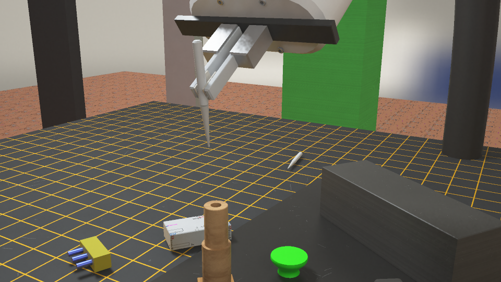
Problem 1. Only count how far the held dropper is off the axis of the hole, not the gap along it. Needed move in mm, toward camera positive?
-6.1 mm

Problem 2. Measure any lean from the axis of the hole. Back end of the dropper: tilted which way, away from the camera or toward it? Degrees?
Toward the camera, 7°

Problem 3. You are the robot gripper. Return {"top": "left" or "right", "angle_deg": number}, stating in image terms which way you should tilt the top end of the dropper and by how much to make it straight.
{"top": "right", "angle_deg": 5}

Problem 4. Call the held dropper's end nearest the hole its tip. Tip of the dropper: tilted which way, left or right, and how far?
5° to the right

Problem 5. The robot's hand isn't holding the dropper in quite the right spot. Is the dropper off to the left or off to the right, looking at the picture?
It's off to the left.

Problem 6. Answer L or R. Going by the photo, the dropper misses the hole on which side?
L

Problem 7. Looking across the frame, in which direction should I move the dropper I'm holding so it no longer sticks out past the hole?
To the right.
